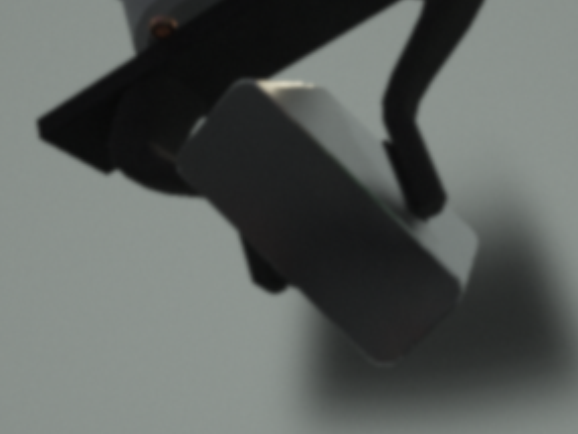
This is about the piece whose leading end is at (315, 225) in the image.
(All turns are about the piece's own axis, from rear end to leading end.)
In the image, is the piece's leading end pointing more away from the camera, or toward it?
toward

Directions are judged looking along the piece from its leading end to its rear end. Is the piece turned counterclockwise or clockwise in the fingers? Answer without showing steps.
counterclockwise
